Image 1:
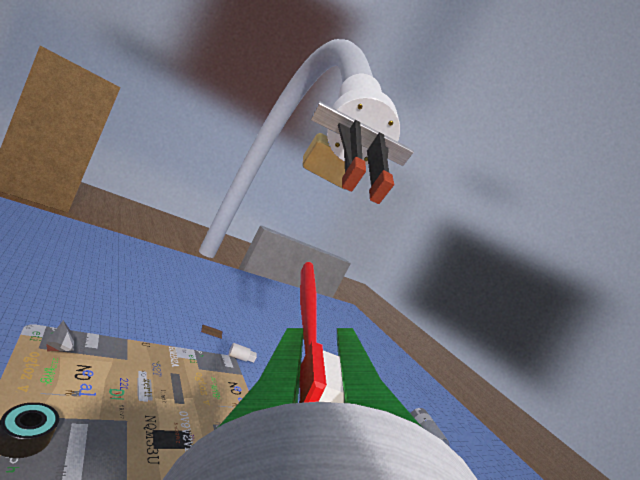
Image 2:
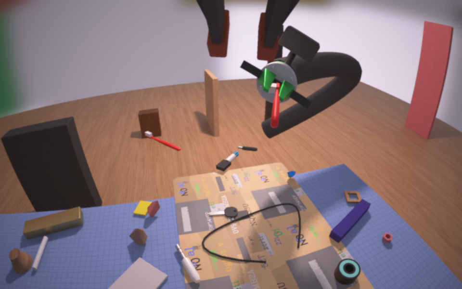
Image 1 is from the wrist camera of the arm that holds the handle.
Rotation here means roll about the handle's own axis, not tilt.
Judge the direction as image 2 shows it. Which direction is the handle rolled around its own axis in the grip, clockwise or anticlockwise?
anticlockwise
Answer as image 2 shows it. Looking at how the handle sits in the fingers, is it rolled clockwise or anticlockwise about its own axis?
anticlockwise
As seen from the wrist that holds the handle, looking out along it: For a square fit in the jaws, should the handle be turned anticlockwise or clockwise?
anticlockwise
